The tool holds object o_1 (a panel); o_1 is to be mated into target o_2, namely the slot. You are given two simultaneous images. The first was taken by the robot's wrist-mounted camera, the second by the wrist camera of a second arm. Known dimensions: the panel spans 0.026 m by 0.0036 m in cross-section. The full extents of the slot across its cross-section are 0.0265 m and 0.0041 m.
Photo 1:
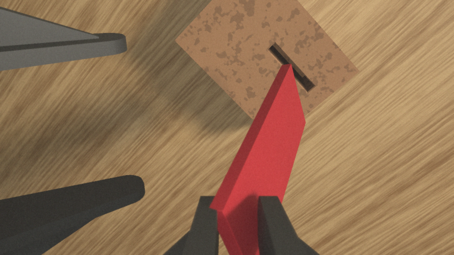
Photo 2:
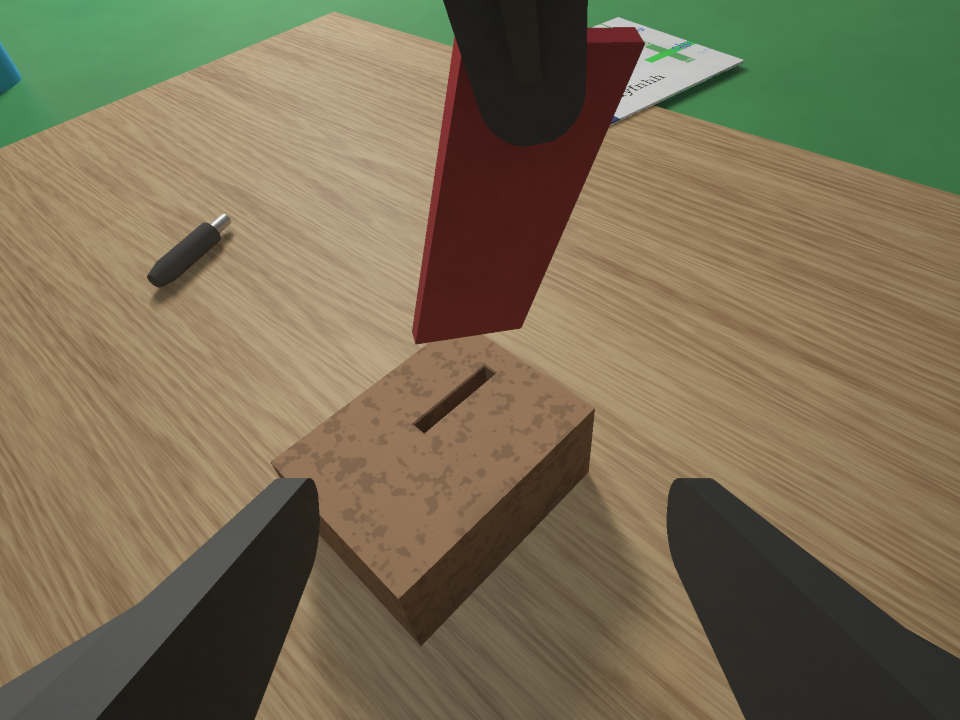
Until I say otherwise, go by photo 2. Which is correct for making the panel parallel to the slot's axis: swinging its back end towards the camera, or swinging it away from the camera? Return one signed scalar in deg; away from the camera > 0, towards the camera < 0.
15
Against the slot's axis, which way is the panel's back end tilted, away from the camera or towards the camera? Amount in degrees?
towards, 15°
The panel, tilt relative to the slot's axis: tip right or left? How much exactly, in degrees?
left, 12°
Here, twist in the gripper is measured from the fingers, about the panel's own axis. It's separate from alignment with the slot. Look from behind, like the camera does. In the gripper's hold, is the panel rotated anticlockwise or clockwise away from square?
It's rotated anticlockwise by 19 degrees.
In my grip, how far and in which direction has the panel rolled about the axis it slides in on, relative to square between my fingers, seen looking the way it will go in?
19° counterclockwise
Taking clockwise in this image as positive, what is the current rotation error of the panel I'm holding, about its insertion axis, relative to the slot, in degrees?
+29°
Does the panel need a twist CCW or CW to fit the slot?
It needs a 29° twist CCW.
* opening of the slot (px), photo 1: (291, 68)
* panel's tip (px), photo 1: (294, 94)
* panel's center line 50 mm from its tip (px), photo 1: (260, 181)
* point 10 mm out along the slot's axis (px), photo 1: (292, 72)
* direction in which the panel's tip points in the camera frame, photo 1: [0.32, -0.55, 0.77]
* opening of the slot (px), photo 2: (455, 397)
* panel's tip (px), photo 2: (467, 330)
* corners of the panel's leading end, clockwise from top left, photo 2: (411, 331), (516, 316), (521, 328), (415, 345)
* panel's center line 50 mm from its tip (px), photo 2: (514, 171)
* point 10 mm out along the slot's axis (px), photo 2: (451, 373)
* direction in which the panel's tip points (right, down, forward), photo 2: [-0.17, 0.48, 0.86]
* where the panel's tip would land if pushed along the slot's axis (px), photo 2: (476, 395)
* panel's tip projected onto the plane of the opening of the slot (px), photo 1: (291, 80)
